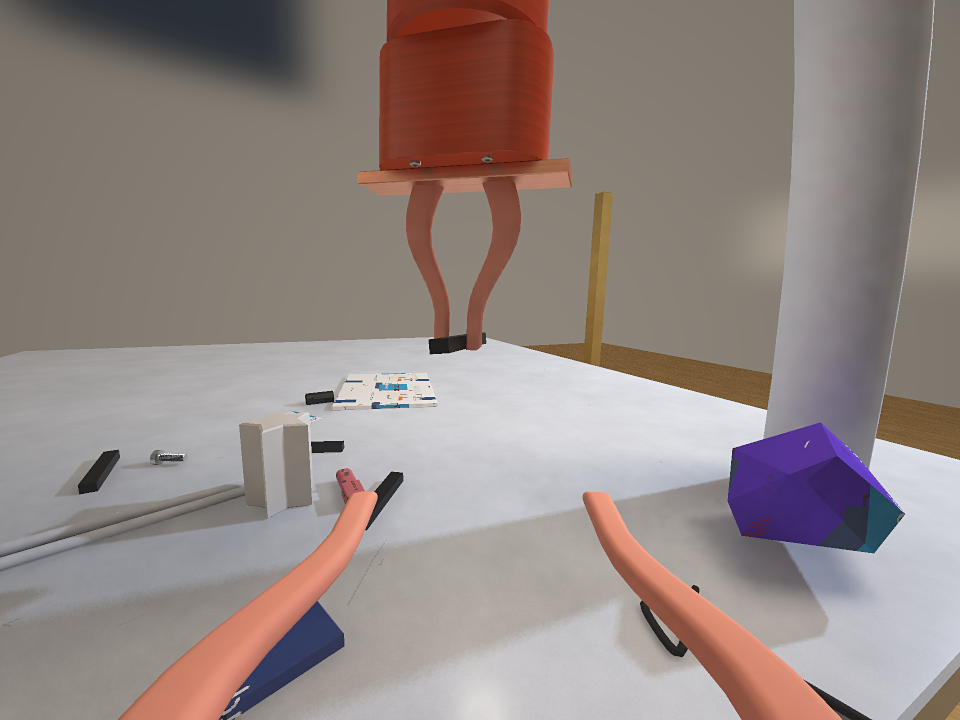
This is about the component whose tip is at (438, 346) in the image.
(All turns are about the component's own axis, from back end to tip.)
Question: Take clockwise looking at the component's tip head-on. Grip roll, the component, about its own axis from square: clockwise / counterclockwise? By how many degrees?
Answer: 7° counterclockwise
